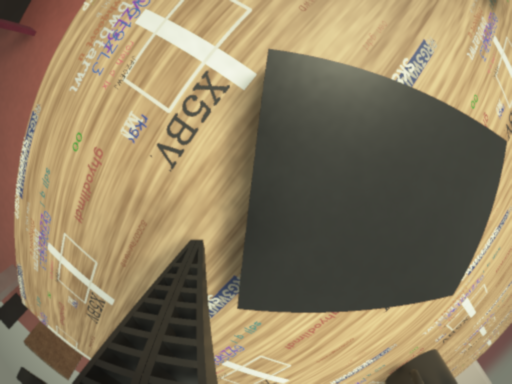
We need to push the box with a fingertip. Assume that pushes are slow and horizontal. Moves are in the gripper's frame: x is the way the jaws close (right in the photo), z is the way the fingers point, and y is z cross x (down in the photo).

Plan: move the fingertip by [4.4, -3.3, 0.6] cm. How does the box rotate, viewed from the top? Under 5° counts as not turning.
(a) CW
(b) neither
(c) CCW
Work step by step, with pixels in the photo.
The push goes from [197, 244] to [291, 175].
In the photo, it goes mostly right.
The center of mass is at [400, 209].
The push's line passes above the center of mass.
Pushing right, above the center of mass, turns it clockwise.
Answer: a
